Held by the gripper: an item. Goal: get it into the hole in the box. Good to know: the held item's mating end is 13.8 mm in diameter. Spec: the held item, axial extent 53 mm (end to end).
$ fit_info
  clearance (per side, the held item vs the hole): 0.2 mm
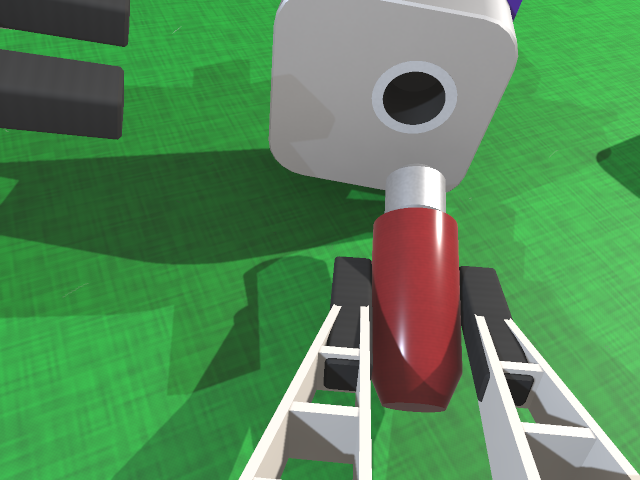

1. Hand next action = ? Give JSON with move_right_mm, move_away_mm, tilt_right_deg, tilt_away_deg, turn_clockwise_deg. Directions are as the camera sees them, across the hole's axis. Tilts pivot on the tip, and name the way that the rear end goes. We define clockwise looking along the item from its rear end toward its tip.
{"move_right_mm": -1.0, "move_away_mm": -14.1, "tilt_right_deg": -1, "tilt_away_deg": -15, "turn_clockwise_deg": 0}
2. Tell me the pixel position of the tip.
(415, 175)
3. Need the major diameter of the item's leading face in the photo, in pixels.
41 px
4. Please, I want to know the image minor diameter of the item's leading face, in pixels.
22 px
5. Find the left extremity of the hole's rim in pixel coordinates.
(382, 99)
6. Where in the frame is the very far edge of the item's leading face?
(414, 185)
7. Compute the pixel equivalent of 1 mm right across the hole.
4.4
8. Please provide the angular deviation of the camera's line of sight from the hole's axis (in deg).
34°
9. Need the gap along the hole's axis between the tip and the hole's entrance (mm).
10.0 mm
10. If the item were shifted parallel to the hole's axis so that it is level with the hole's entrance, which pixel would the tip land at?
(416, 148)
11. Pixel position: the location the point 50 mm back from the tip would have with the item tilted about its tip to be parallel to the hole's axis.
(409, 370)
